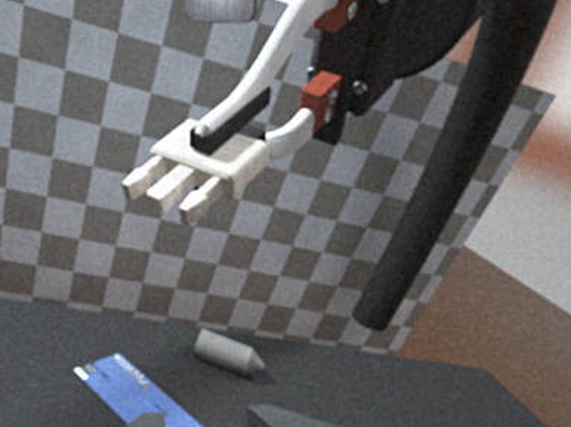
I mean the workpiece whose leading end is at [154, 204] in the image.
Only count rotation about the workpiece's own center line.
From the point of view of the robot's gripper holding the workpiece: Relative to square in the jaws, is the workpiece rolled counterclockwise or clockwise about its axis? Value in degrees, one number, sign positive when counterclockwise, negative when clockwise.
-5
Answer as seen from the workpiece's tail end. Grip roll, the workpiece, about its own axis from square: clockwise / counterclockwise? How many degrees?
5° clockwise
